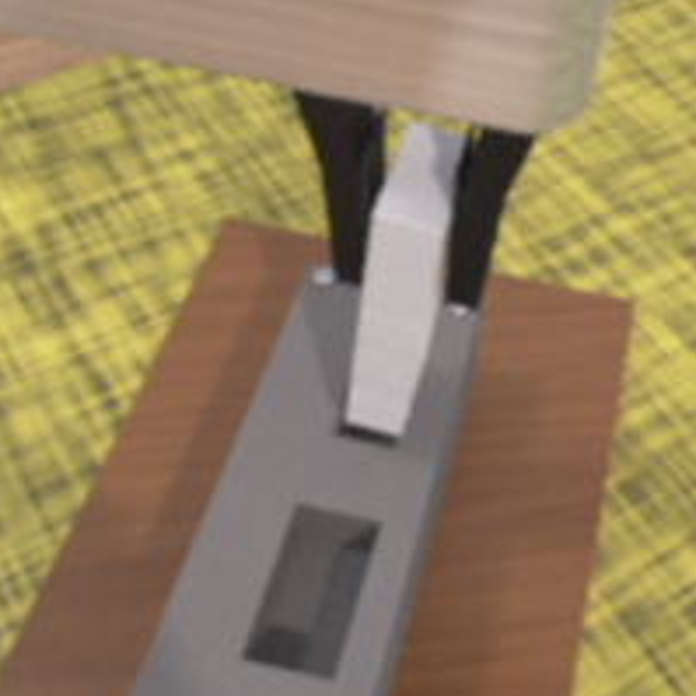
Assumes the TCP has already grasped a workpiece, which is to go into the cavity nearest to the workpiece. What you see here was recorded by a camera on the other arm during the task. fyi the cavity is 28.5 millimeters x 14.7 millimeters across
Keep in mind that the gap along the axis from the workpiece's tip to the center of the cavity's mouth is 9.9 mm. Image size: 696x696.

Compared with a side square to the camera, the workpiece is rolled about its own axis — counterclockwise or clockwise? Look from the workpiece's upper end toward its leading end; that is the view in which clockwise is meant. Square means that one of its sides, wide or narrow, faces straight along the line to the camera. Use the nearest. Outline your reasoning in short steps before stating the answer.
Across its leading end, its midline runs from (361, 377) to (414, 392)
Square to the camera, that would run from (360, 380) to (414, 390)
So it's rolled about 6° clockwise
So: clockwise
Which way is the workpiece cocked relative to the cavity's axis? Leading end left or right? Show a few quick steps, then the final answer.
Leading end at (387, 385)
50 mm back along its center line: (414, 235)
If it were straight, that would be at (390, 230)
The difference has a component of 24.6 px right
At about 5.0 px/mm, that's 24.6 / 5.0 = 4.9 mm
Its upper end leans asin(4.9 / 50) = 6° that way, so its leading end points left
So: left
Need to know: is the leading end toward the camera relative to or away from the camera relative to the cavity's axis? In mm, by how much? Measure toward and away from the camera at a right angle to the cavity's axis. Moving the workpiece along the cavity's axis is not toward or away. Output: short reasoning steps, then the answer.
Leading end at (387, 385), cavity at (378, 392)
Gap along the axis ≈ 9.9 mm
Pushed straight in, it lands at (387, 409)
Its miss has a component of 16.7 px toward the camera
Scale that way ≈ 3.2 px/mm
Offset = 16.7 / 3.2 = 5.2 mm
So: toward, 5.2 mm
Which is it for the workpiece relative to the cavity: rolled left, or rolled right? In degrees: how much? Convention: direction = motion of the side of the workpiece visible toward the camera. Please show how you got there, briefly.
Across its leading end, its midline runs from (361, 377) to (414, 392)
Matched to the cavity, that would run from (361, 377) to (414, 392)
So it's rolled about 0°
So: 0°
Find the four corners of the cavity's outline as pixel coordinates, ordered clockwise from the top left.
(365, 344), (420, 356), (392, 444), (334, 431)
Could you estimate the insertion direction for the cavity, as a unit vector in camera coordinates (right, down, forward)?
[-0.06, 0.55, 0.83]
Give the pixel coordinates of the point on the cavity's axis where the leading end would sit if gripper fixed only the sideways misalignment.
(378, 368)
